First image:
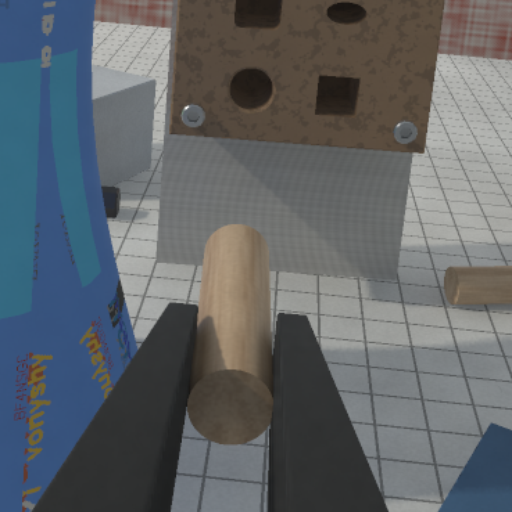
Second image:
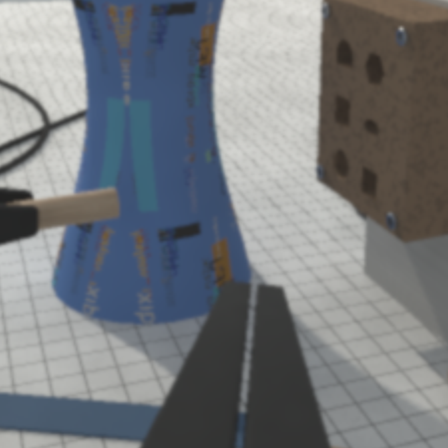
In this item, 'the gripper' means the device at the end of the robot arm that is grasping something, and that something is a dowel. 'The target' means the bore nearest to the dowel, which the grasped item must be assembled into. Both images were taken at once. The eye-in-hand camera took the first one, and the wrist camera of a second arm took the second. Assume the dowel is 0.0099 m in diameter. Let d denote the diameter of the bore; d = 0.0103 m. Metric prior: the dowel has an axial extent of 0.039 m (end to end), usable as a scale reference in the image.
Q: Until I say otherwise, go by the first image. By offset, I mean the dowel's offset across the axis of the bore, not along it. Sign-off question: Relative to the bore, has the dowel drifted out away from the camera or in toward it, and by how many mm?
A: Out away from the camera, 2.9 mm

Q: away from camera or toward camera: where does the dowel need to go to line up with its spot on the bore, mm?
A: toward camera, 2.9 mm

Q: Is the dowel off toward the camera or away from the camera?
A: away from the camera

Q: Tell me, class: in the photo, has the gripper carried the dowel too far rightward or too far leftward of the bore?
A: It has carried it too far leftward.

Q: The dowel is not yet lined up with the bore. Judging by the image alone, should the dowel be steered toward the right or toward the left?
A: Toward the right

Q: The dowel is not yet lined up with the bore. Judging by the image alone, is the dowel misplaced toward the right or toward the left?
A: Toward the left
